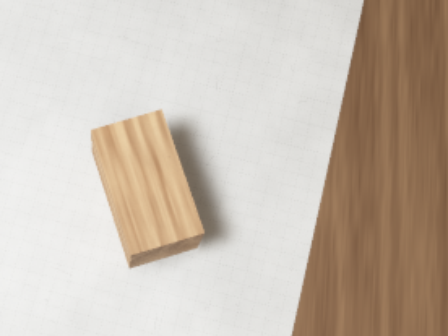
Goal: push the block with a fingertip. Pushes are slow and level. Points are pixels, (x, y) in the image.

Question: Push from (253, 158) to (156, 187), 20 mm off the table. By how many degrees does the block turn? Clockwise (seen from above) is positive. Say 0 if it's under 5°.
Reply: 0
